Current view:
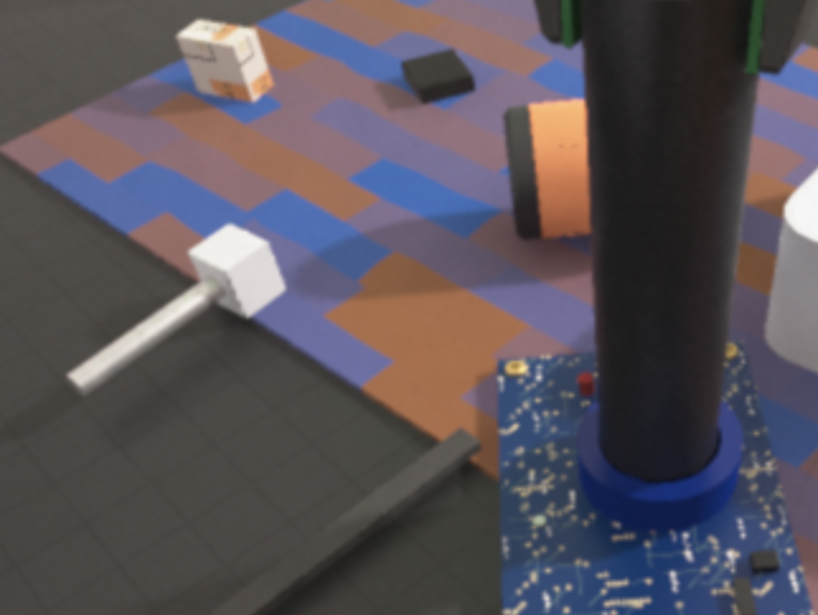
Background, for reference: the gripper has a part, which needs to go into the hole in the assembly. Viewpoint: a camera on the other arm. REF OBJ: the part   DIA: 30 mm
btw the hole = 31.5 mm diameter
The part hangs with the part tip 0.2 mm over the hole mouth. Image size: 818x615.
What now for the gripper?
It's lined up and straight, so guide it straight in.
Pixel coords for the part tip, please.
[657, 435]
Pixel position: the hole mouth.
[659, 436]
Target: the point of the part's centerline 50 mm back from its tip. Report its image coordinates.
[664, 265]
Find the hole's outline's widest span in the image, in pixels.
123 px
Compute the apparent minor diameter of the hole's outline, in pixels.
90 px
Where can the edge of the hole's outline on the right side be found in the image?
[721, 438]
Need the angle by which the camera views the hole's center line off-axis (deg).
44°
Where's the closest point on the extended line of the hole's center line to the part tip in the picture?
[659, 436]
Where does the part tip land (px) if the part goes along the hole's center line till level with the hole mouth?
[657, 435]
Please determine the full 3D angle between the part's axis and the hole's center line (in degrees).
0°
